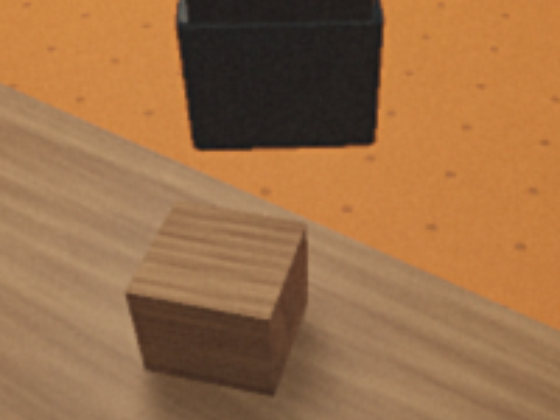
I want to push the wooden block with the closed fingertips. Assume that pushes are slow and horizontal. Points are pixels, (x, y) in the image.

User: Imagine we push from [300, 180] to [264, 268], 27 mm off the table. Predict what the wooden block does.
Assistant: It slides, and turns clockwise by about 15° (seen from above).
